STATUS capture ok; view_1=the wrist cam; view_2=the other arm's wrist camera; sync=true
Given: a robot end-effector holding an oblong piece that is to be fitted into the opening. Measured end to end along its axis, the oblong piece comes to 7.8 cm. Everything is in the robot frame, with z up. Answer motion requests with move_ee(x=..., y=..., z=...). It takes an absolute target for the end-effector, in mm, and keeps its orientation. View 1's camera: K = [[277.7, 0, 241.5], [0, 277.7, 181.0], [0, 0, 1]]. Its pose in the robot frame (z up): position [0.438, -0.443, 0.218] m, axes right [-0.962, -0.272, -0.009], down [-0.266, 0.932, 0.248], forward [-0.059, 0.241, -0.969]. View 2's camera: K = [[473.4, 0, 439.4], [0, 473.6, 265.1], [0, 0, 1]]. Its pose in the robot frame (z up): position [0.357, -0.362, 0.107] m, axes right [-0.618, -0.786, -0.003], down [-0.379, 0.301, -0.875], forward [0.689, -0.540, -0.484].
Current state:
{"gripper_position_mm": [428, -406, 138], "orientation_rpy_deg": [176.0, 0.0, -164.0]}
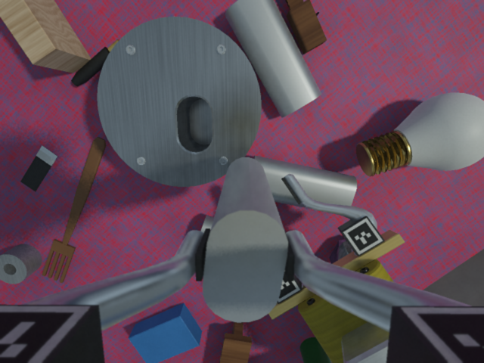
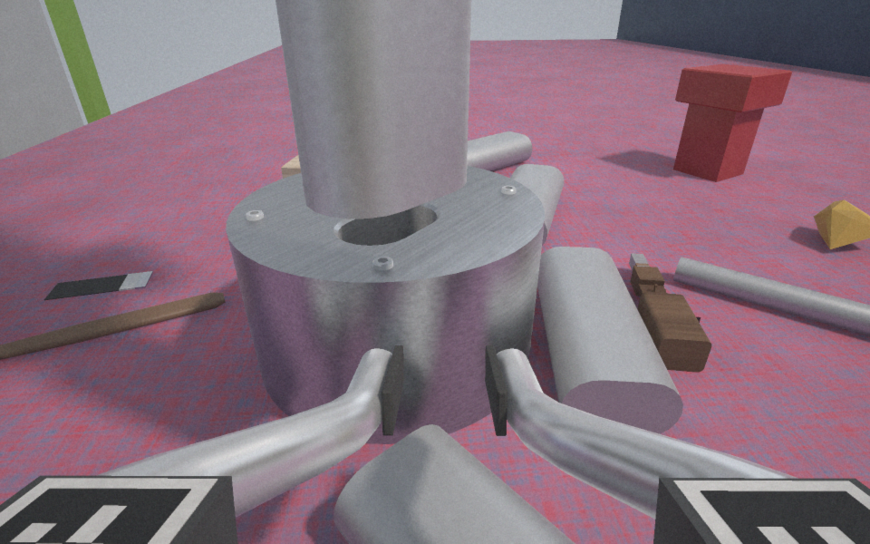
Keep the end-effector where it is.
move_ee(x=428, y=-406, z=138)
